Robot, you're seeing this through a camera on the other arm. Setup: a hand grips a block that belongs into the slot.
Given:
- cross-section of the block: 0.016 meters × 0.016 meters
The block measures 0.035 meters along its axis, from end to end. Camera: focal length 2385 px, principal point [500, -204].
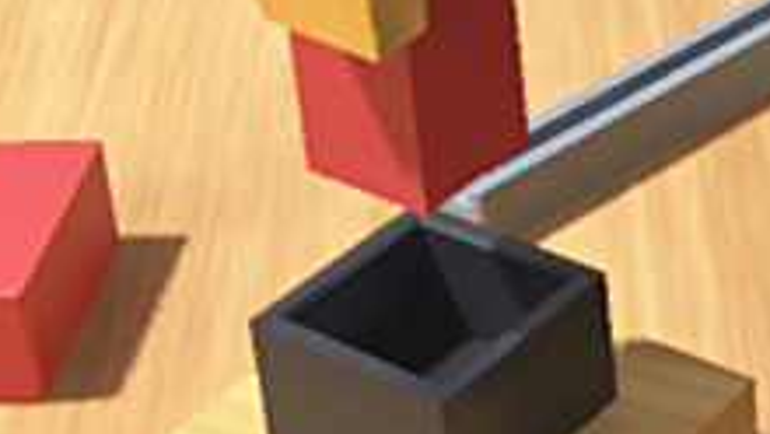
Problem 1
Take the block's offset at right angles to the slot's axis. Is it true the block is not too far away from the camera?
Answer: No
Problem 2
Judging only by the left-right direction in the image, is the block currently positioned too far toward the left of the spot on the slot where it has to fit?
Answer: No
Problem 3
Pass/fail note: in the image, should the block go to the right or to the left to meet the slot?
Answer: To the left
